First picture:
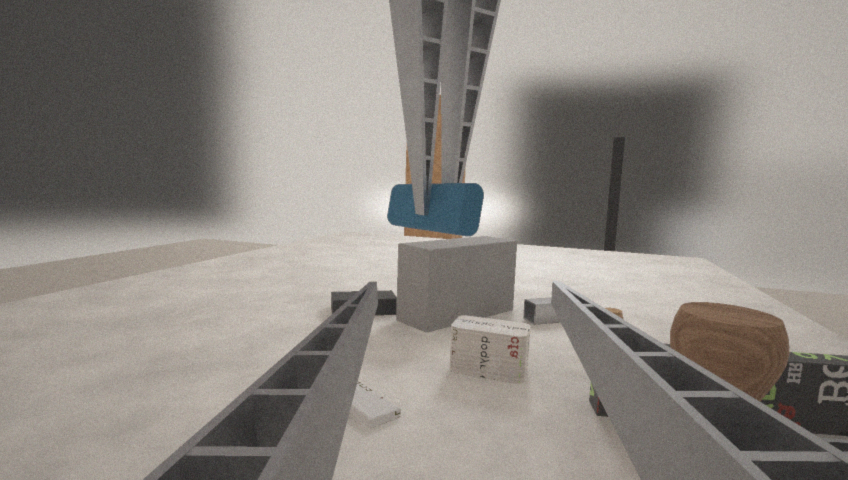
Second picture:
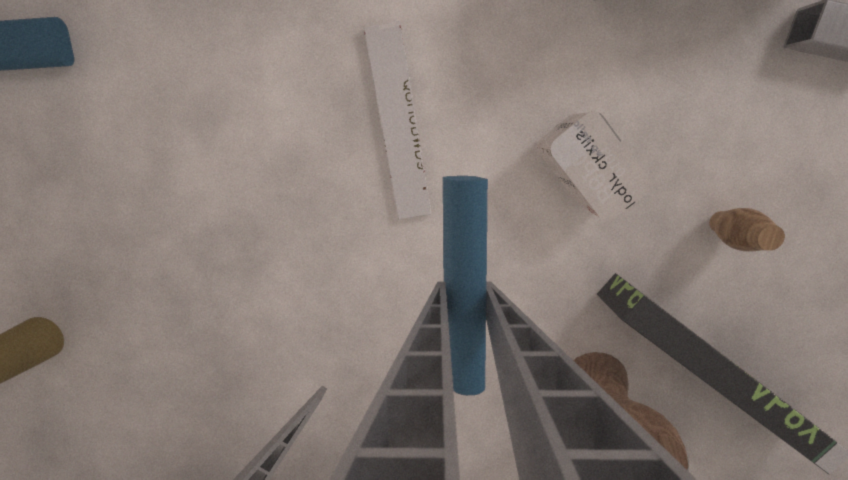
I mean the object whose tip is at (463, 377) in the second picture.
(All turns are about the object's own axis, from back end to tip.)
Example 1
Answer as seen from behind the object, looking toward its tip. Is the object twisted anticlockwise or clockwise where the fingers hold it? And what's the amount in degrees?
anticlockwise, 10 deg
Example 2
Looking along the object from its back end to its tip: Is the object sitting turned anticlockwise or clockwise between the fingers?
anticlockwise
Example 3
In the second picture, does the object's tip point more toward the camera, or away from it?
away
